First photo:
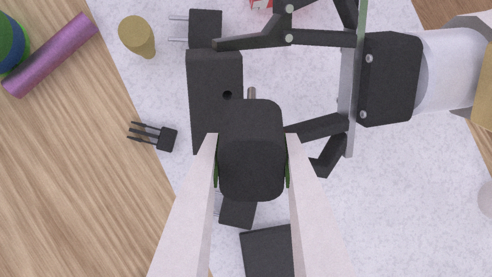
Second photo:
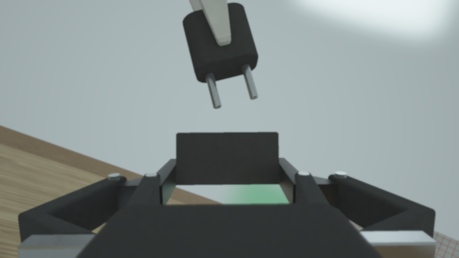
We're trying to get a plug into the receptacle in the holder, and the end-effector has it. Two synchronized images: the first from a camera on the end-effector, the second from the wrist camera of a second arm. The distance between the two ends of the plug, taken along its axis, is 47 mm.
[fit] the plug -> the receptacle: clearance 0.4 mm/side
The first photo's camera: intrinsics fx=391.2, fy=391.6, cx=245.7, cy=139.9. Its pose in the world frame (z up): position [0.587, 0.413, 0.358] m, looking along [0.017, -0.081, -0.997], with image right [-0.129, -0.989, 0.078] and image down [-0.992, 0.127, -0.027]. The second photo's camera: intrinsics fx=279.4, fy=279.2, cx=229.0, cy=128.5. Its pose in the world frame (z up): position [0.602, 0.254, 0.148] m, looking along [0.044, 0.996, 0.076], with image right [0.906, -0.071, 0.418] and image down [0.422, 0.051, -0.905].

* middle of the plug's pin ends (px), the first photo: (251, 107)
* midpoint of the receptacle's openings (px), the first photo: (228, 112)
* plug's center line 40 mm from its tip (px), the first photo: (251, 161)
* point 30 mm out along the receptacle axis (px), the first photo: (233, 135)
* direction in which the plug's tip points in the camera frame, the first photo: [0.01, -0.61, 0.79]
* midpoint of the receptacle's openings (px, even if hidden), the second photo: (222, 132)
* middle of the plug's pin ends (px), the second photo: (236, 103)
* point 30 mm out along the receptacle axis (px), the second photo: (221, 77)
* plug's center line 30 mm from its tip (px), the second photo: (221, 49)
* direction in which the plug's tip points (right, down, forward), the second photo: [0.25, 0.95, -0.19]
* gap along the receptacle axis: 14.4 mm
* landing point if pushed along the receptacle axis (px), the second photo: (236, 131)
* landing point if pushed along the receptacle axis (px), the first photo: (247, 98)

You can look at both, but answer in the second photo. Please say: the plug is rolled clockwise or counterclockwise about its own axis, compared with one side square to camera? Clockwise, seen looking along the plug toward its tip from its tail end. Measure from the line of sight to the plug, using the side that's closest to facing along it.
counterclockwise

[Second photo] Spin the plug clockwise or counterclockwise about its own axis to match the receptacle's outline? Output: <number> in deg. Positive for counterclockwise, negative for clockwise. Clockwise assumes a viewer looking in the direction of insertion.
0.0

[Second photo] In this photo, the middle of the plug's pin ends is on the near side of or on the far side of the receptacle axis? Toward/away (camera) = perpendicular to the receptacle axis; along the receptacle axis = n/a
near side

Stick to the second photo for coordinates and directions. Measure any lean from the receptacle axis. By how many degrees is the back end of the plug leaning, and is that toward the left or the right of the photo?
13.9°, toward the left.

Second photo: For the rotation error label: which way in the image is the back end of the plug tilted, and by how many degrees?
Left, 13.9°

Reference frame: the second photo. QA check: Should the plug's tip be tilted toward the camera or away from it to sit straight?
The tip should be tilted 8.2° away from the camera.

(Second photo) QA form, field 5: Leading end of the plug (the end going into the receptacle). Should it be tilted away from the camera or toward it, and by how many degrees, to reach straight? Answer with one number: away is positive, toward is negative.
8.2°

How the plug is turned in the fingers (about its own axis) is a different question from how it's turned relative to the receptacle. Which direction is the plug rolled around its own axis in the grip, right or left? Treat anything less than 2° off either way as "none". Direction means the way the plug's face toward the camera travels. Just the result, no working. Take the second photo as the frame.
none

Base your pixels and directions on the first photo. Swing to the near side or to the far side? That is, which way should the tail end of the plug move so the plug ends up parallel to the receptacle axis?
near side

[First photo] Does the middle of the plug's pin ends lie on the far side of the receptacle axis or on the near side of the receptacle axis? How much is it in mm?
near side, 4.2 mm

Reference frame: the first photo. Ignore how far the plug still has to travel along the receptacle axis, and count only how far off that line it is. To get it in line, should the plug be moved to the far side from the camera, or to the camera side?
To the far side from the camera, 4.2 mm.

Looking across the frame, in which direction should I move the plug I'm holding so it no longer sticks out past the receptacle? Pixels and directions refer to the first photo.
To the left.

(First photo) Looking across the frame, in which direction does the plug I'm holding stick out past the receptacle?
To the right.
